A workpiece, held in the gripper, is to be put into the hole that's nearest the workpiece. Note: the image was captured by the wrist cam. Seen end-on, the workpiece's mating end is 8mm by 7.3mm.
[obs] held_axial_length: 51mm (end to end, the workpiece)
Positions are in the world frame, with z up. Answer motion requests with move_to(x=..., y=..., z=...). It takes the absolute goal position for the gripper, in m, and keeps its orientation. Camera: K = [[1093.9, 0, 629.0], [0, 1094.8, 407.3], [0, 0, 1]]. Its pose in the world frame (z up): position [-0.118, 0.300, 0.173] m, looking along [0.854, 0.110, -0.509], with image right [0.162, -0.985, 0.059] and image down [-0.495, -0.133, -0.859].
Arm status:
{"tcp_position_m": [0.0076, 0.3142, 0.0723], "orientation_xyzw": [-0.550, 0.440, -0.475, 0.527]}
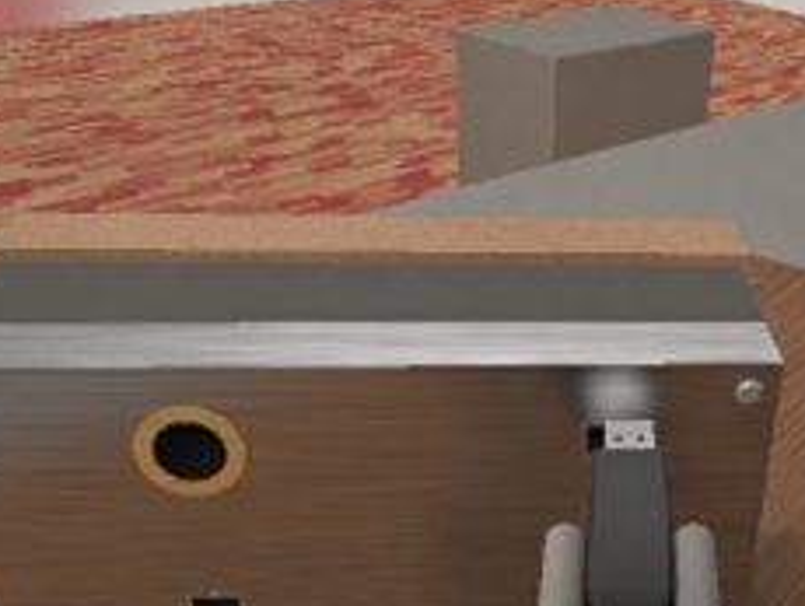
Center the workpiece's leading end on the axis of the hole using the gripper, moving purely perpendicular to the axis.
move_to(x=0.0067, y=0.3171, z=0.0698)
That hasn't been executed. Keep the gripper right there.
move_to(x=0.0076, y=0.3142, z=0.0723)
